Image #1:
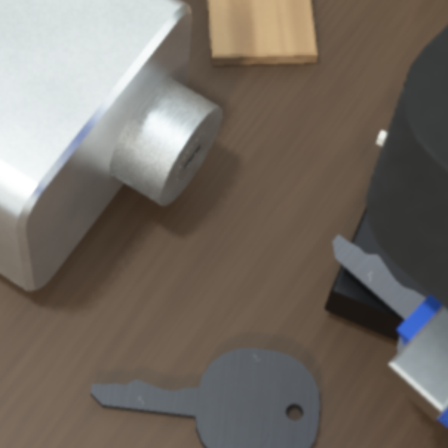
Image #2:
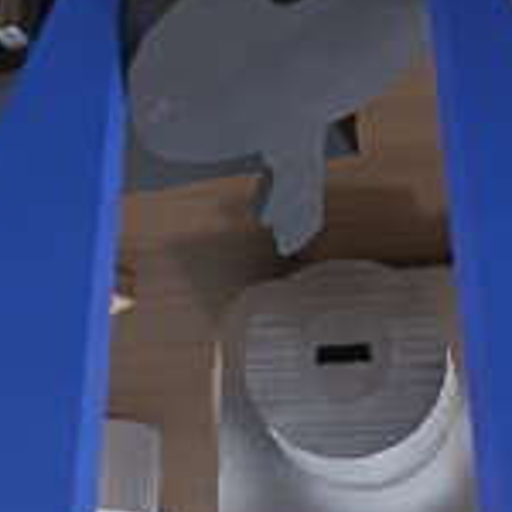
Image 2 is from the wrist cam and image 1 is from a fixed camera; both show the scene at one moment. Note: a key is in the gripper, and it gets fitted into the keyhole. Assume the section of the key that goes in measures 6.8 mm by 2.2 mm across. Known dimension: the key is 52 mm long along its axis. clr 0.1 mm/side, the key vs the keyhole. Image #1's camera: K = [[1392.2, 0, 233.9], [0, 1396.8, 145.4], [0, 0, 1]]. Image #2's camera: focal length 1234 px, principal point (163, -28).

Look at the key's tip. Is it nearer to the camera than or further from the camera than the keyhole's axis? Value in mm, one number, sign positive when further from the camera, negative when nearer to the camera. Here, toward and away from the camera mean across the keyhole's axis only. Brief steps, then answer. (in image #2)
Image #2: tip at (286, 243), keyhole at (343, 353)
Image #1: tip at (336, 238), keyhole at (191, 156)
Let g be the gap along the axis, d the offset away from image #2's camera, and s the offset to the right in image #2
s ≈ -0.9 mm
In image #2 it looks 12.2 mm out along the axis: 0.38 g + 0.93 d + 0.01 s = 12.2
In image #1 it looks 37.2 mm out along the axis: 0.98 g + 0.22 d - 0.01 s = 37.2
Solving: g = 38.5 mm, d = -2.6 mm
Answer: -2.6
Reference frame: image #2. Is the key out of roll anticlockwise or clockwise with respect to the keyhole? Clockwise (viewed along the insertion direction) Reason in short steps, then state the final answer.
Across its tip, its midline runs from (277, 247) to (295, 240)
Matched to the keyhole, that would run from (276, 243) to (296, 243)
So it's rolled about 24° anticlockwise
Answer: anticlockwise
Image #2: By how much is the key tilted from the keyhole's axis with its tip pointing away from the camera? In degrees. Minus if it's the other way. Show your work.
Tip at (286, 243)
30 mm back along its center line: (285, 88)
If it were straight, that would be at (218, 91)
The difference has a component of 19.8 px nearer to the camera
At about 9.69 px/mm, that's 19.8 / 9.69 = 2.0 mm
Its tail end leans asin(2.0 / 30) = 4° that way, so its tip points further from the camera
Answer: 4
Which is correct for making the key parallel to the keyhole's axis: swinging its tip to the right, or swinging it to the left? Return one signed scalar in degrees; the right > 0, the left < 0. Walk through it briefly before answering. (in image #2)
Tip at (286, 243)
30 mm back along its center line: (285, 88)
If it were straight, that would be at (218, 91)
The difference has a component of 62.1 px to the right
At about 11.68 px/mm, that's 62.1 / 11.68 = 5.3 mm
Its tail end leans asin(5.3 / 30) = 10° that way, so its tip points to the left
Answer: 10
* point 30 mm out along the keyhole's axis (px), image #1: (302, 223)
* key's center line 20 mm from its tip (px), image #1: (403, 297)
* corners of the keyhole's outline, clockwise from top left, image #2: (315, 346), (370, 342), (371, 361), (316, 364)
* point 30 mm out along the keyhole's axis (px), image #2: (300, 254)
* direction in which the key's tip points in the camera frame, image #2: [0.08, 0.61, 0.79]
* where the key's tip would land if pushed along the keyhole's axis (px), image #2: (345, 375)
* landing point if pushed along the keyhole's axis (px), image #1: (192, 151)
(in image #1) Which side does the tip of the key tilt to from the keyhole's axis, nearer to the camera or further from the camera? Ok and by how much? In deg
further, 5°
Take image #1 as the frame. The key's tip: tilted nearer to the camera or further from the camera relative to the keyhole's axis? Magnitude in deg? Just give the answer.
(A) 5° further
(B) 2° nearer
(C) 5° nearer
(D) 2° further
A
